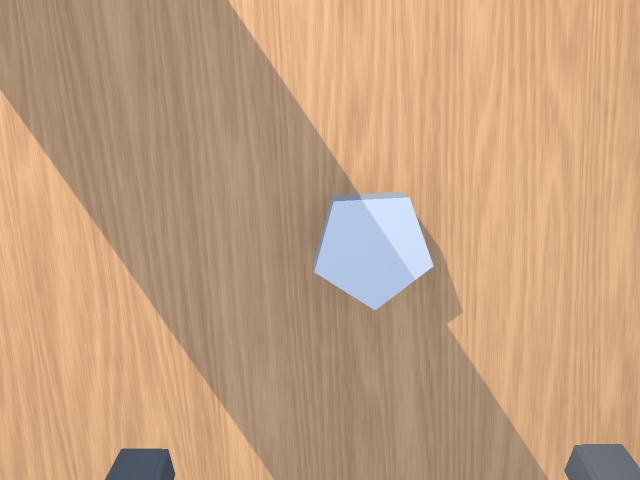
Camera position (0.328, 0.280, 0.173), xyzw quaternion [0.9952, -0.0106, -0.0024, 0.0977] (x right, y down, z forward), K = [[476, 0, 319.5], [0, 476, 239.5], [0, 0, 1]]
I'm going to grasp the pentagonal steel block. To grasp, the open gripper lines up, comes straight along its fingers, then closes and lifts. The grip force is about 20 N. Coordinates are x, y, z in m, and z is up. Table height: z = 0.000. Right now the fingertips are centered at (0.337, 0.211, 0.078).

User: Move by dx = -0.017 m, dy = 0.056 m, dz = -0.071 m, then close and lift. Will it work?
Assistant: No
